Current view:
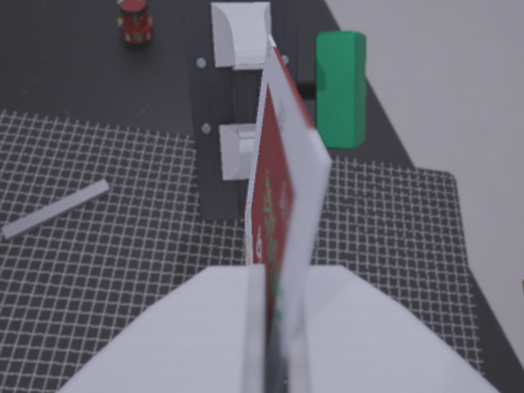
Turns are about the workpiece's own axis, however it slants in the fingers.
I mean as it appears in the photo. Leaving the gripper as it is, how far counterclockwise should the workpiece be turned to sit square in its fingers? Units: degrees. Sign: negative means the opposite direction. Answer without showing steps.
8
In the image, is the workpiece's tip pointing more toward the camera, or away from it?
away
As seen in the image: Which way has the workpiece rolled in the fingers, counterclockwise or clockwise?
clockwise
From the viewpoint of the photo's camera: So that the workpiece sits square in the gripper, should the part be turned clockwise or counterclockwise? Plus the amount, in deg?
counterclockwise, 8 degrees
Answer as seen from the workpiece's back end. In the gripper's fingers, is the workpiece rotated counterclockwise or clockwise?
clockwise
